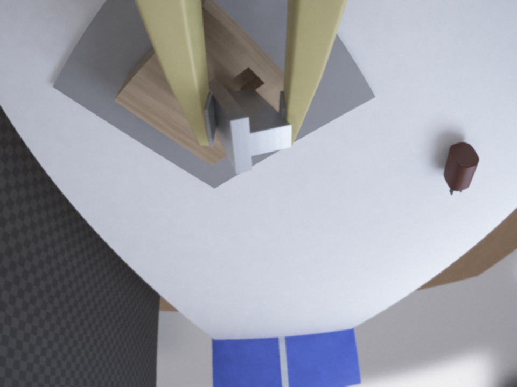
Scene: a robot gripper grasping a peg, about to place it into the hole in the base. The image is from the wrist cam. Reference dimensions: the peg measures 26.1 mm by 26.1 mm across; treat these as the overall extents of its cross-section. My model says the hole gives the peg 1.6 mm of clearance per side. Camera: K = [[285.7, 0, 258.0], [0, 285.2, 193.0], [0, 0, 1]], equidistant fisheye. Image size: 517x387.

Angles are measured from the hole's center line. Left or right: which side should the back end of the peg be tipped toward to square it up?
Left
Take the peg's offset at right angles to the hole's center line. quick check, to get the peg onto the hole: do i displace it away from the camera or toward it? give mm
toward the camera, 2.6 mm
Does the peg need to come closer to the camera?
Yes.
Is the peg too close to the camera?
No.
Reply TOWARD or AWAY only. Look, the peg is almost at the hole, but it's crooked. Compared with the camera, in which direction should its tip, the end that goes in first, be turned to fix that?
TOWARD
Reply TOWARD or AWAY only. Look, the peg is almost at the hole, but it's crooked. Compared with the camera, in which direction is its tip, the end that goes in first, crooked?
AWAY
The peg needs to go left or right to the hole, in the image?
Right
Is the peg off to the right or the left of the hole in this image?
The left
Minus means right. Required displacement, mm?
-3.2 mm
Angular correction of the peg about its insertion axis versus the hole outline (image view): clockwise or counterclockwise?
counterclockwise
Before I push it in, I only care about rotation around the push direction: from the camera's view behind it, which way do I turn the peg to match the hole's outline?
Counterclockwise
